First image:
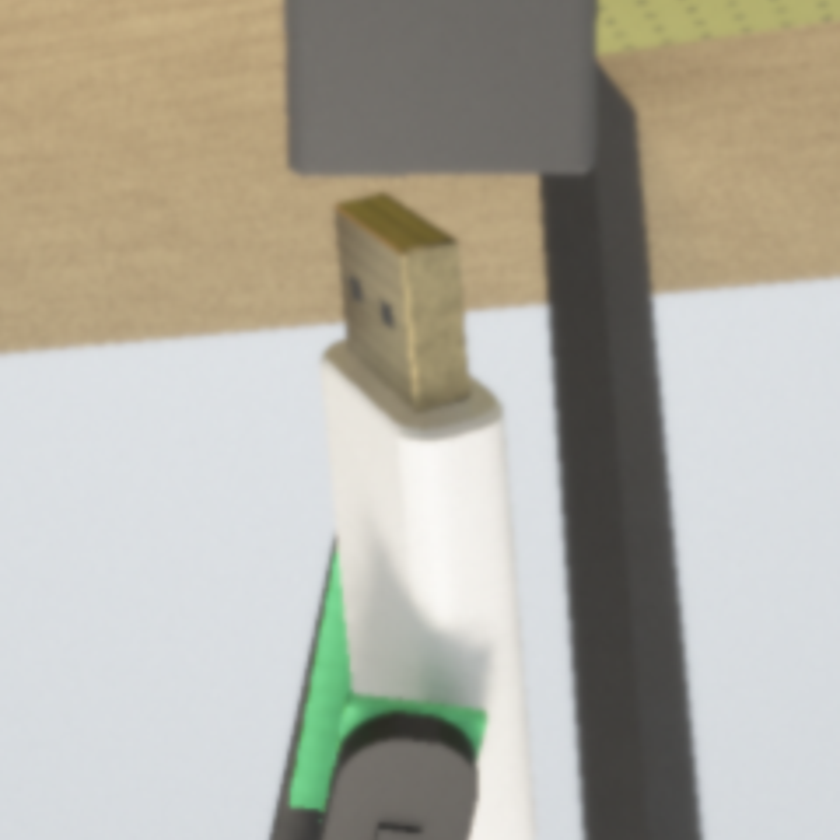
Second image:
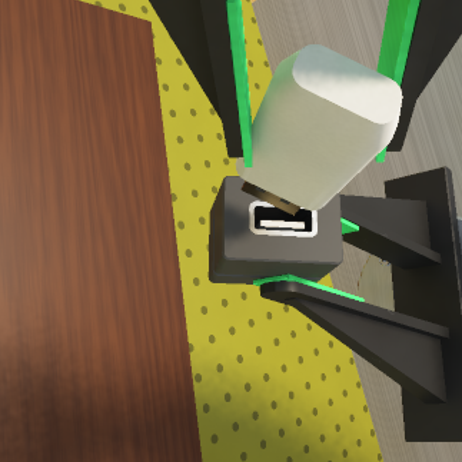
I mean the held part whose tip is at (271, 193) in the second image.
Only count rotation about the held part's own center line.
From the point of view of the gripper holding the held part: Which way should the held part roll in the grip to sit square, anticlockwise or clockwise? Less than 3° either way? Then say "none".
Anticlockwise
